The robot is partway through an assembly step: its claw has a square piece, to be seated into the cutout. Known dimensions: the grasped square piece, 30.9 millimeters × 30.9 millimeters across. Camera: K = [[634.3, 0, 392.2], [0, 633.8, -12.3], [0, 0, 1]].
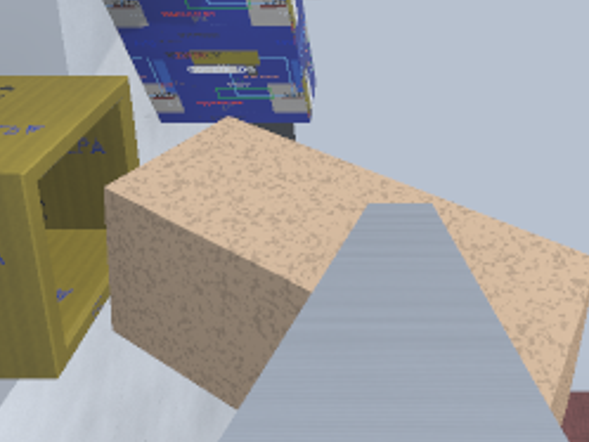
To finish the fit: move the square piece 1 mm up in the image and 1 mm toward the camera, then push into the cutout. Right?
Not yet. Tilt the square piece's back end 20° up in the image and 19° away from the camera, pivoting on its tip. Then make that move, and guide it straight in.

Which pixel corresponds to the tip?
(174, 215)

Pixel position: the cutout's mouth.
(98, 209)

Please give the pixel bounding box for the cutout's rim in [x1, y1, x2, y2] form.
[41, 101, 140, 340]

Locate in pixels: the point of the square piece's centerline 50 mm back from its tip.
(395, 325)

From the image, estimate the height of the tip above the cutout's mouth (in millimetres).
15 mm

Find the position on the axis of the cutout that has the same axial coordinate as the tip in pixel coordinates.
(173, 210)

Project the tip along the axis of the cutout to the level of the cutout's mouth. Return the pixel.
(99, 215)
